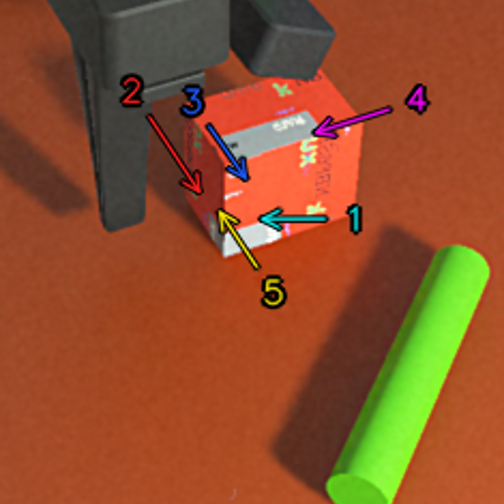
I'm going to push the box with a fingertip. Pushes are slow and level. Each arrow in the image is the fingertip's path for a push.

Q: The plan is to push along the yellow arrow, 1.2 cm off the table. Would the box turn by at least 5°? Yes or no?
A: Yes
